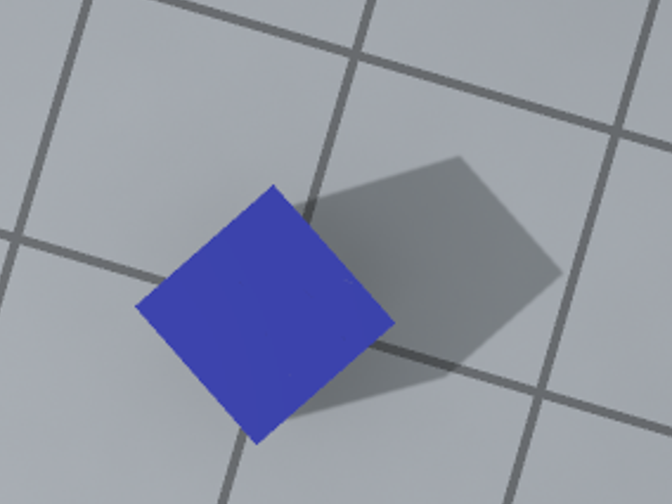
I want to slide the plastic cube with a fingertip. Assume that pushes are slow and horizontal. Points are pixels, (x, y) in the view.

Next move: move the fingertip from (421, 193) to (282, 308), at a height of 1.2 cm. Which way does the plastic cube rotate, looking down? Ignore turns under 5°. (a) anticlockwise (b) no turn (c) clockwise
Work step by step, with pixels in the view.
In the view, it goes mostly left.
The center of mass is at (273, 315).
The push's line passes through the center of mass.
Pushing left, through the center of mass, slides it with almost no turn.
Answer: b
